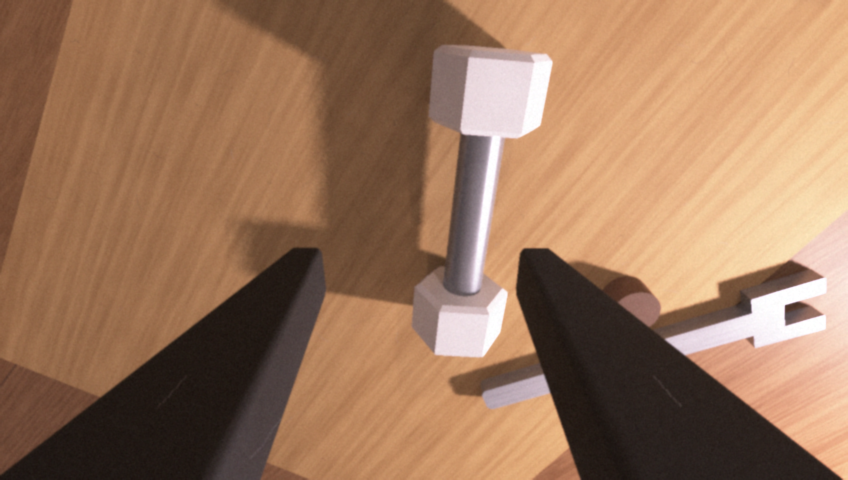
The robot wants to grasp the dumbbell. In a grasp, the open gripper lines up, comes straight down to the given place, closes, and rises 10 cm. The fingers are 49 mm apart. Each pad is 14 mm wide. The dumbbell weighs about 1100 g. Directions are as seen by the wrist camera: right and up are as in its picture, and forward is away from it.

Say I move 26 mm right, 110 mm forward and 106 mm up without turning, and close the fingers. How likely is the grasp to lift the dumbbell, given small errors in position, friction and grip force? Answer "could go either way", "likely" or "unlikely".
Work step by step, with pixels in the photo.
Open fingertips: [424, 45] and [521, 46]
Their height above the table: 19 mm
Way in: a finger hits the dumbbell at [535, 63].
Answer: unlikely

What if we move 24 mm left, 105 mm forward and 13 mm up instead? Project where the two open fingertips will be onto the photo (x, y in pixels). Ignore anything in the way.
[323, 229] and [422, 229]

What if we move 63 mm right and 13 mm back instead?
[595, 275] and [815, 275]

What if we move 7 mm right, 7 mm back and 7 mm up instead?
[346, 241] and [551, 242]

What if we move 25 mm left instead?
[226, 271] and [420, 271]

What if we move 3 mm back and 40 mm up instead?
[320, 107] and [518, 108]

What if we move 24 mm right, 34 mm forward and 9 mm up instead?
[421, 236] and [569, 236]

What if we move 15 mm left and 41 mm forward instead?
[307, 262] and [448, 262]
